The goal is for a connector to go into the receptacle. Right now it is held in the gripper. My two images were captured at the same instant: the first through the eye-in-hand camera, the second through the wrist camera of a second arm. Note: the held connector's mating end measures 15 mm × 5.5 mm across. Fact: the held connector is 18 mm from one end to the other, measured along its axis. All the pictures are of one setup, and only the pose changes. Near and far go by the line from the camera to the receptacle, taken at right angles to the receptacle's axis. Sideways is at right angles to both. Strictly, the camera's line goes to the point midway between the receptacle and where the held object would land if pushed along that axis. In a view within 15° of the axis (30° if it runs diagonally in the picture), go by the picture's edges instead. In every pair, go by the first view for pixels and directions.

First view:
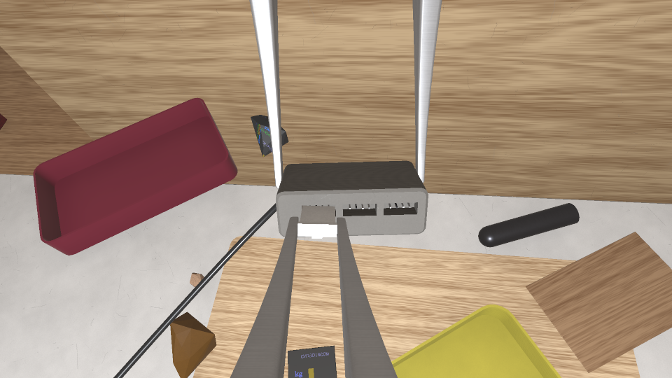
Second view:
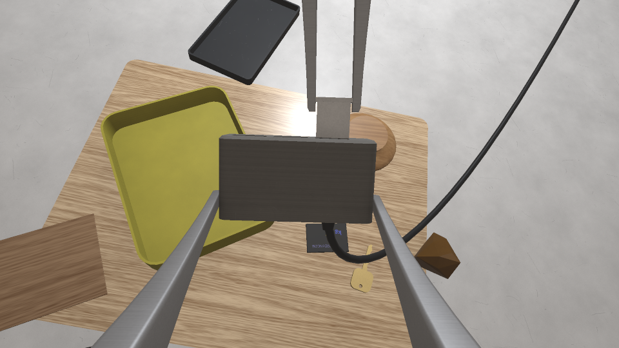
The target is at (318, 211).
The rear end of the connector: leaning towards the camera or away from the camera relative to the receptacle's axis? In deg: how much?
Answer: 1 deg towards

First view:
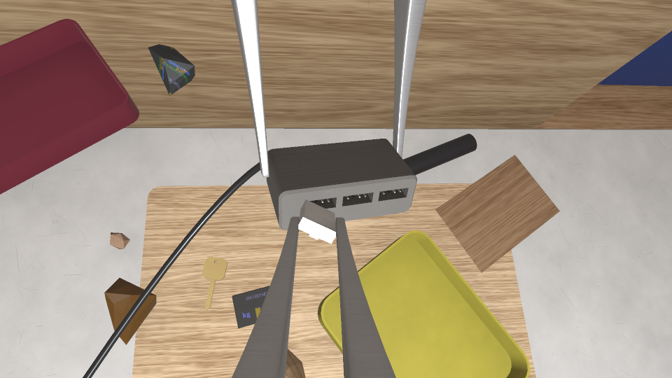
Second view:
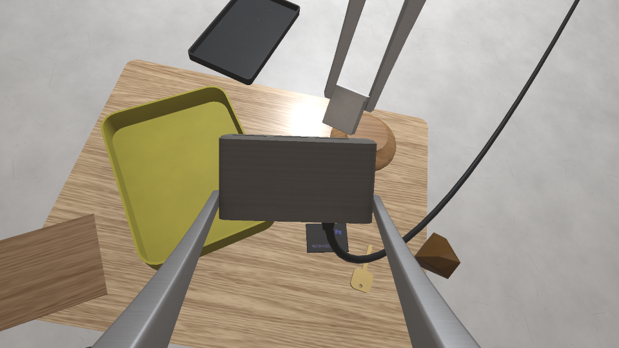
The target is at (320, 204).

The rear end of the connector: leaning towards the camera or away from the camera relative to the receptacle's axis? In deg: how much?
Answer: 18 deg towards

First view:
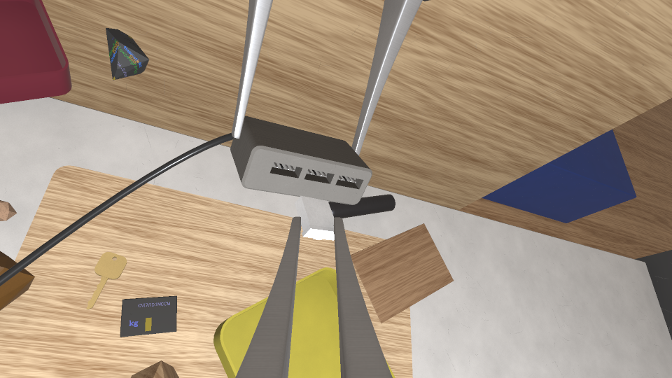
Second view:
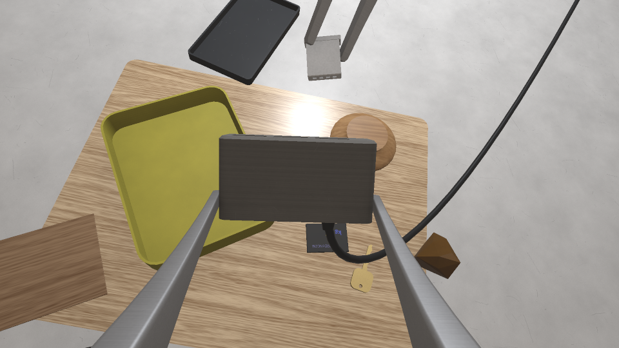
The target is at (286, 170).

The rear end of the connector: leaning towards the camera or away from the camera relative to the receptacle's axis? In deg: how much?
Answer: 15 deg away

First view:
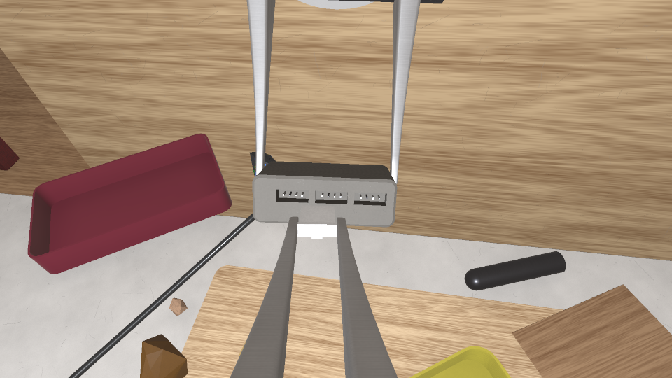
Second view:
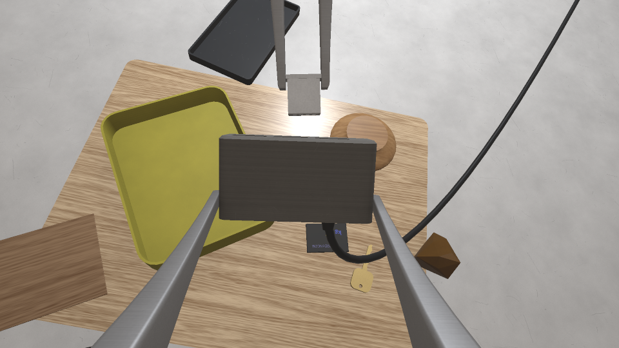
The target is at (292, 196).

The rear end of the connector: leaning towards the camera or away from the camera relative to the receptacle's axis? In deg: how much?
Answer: 8 deg away

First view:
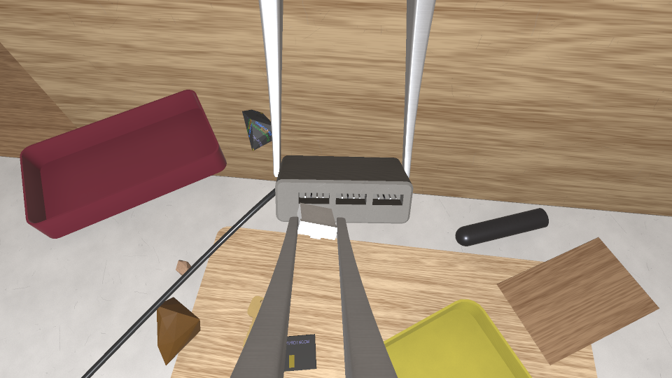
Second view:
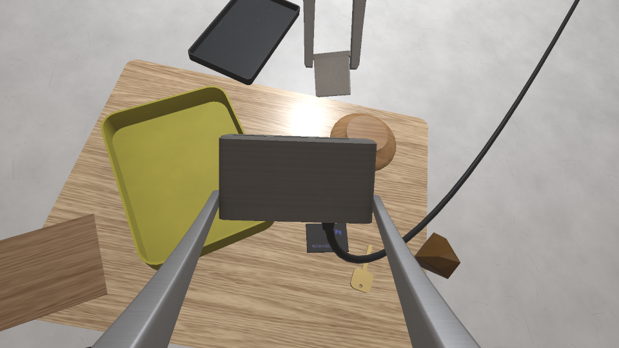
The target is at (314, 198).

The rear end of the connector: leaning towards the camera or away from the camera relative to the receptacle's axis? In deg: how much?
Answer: 0 deg

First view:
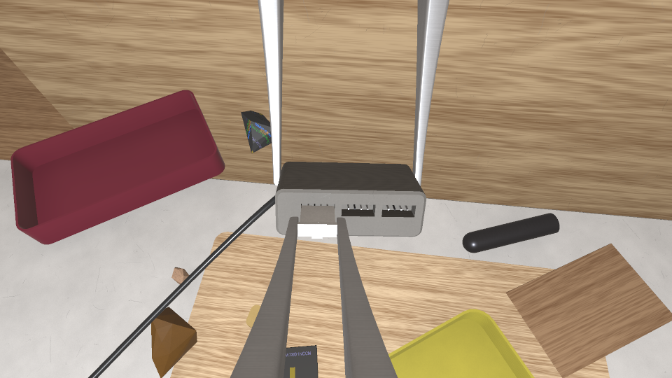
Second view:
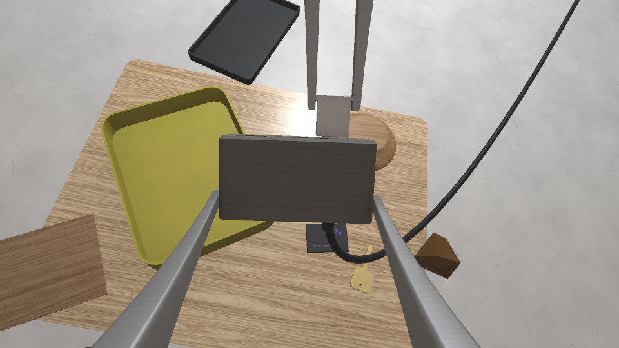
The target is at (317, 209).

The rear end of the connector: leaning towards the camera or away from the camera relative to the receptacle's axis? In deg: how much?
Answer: 0 deg
